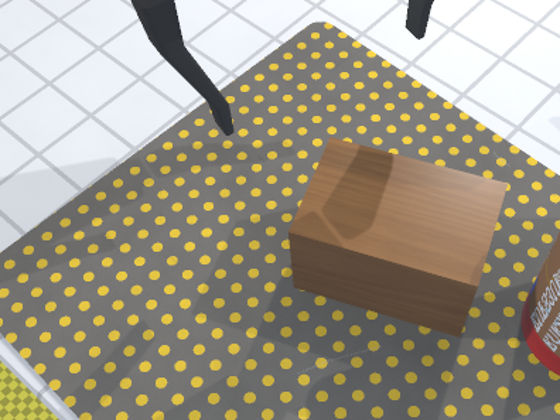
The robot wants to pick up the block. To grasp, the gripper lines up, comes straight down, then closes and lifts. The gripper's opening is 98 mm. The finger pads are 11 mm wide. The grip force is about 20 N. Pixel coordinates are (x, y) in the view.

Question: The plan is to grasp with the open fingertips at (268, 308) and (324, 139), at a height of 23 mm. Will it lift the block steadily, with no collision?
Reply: No
